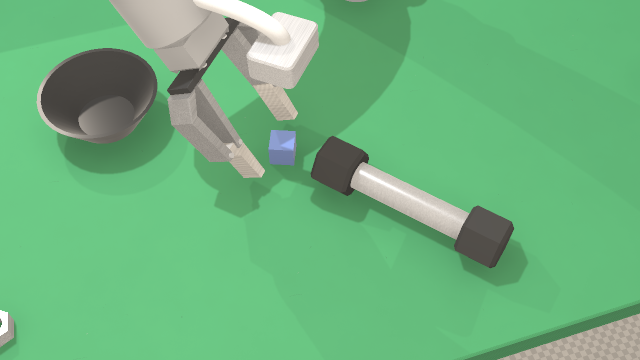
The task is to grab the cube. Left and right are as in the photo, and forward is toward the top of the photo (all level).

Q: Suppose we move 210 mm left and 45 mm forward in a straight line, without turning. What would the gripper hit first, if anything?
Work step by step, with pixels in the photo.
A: Path of the gripper's tip: (271, 144) to (45, 106)
Height above the table: 12 mm to 12 mm
After 84 mm, a finger hits the bowl at (126, 127).
Answer: The bowl
